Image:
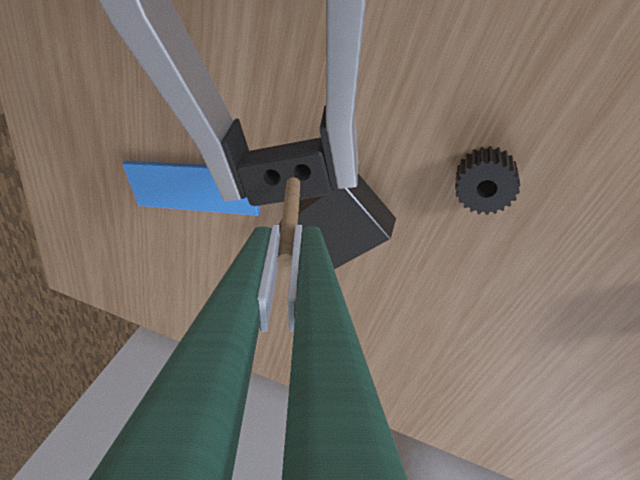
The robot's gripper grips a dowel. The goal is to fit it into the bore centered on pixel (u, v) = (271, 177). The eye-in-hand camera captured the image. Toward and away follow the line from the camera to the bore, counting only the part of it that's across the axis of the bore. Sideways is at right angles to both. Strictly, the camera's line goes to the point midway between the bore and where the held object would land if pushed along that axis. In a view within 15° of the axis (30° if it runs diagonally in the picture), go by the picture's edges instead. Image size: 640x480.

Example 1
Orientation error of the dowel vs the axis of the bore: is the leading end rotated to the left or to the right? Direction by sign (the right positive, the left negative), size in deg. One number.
-8.0
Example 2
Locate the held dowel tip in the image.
x=293, y=183
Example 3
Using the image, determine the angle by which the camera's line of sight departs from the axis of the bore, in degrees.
28.7
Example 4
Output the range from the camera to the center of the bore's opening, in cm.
17.6 cm
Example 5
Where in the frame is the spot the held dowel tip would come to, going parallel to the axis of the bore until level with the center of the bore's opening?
x=296, y=174
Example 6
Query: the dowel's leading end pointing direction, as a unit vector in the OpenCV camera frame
[0.00, -0.63, 0.78]
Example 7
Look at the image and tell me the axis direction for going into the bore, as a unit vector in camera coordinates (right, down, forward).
[0.12, -0.56, 0.82]
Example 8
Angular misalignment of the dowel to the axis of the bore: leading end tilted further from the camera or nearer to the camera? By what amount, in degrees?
1.6° nearer
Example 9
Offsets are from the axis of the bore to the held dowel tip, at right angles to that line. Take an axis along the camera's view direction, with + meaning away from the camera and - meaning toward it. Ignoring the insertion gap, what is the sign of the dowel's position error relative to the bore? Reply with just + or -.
-
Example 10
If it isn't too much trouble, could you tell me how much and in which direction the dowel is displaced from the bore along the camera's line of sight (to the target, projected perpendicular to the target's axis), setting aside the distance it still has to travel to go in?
6 mm toward the camera
